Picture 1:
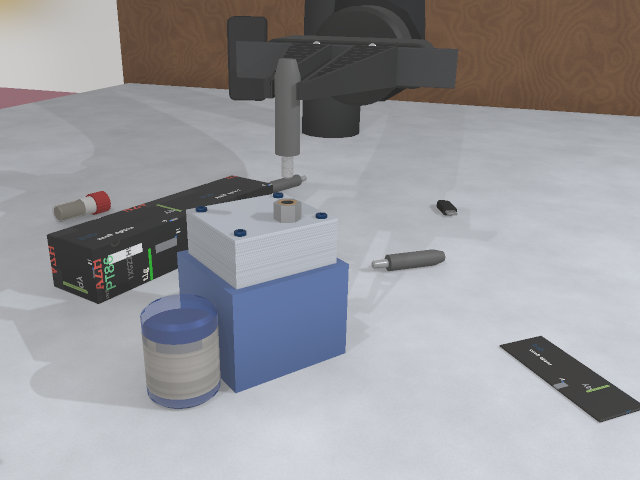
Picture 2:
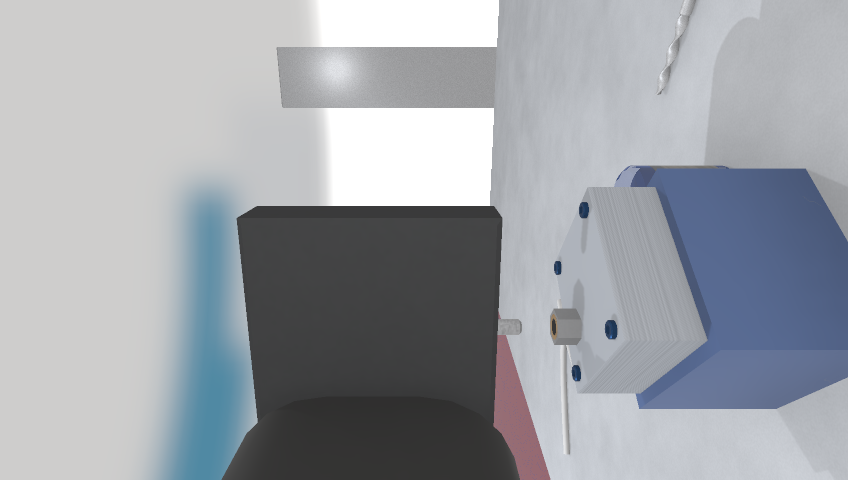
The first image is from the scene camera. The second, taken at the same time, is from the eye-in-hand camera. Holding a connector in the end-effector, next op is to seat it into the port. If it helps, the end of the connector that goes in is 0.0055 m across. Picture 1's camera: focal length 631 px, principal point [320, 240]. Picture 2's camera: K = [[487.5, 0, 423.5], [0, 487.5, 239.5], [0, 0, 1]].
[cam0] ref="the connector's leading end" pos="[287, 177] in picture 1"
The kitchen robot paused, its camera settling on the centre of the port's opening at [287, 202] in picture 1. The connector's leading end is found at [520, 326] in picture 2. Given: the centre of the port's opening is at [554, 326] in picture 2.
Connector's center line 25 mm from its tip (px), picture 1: [287, 122]
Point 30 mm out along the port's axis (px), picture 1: [287, 137]
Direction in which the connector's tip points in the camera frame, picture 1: [-0.02, 0.93, 0.36]
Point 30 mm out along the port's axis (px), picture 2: [470, 326]
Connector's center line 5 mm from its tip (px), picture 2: [507, 326]
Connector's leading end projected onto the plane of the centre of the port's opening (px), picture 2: [553, 326]
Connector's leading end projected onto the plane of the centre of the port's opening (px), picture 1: [287, 202]
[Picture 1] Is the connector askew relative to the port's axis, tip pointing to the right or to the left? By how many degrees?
0 degrees
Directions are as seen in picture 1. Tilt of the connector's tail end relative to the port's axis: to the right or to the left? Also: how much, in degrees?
0 degrees
